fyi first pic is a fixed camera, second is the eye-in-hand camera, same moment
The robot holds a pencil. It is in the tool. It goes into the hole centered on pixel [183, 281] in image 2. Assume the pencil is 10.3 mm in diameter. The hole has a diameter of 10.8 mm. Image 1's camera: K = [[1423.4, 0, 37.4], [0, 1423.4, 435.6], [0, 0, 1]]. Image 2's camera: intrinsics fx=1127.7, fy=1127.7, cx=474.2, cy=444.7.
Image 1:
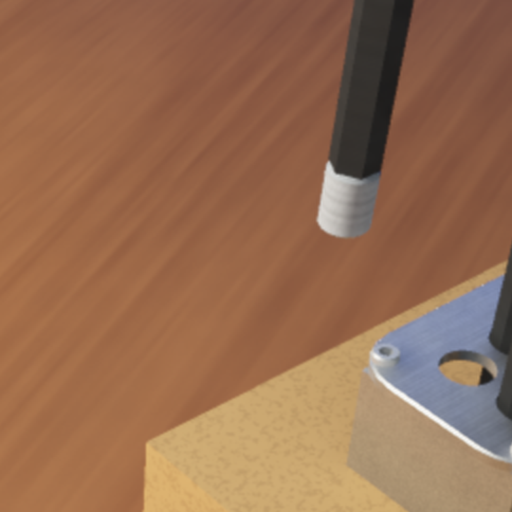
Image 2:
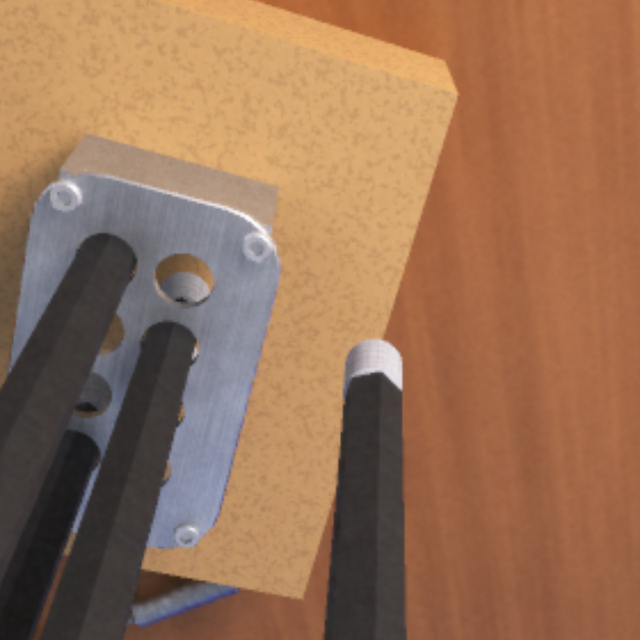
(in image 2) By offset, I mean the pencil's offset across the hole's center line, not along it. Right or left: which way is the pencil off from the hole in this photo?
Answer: It's off to the right.

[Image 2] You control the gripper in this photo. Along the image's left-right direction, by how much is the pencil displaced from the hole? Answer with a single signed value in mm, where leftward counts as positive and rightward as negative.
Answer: -35.7 mm

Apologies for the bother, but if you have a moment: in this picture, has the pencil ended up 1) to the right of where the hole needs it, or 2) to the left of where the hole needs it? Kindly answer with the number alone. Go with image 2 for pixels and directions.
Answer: 1

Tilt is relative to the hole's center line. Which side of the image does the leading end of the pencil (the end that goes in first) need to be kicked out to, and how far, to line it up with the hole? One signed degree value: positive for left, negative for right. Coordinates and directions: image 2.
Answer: 3°

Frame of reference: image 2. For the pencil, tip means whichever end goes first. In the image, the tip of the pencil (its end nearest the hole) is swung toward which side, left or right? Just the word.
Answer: right

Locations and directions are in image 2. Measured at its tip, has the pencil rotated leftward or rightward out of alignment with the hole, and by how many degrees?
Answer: Rightward, 3°

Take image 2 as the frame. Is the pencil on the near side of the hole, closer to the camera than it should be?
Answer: No
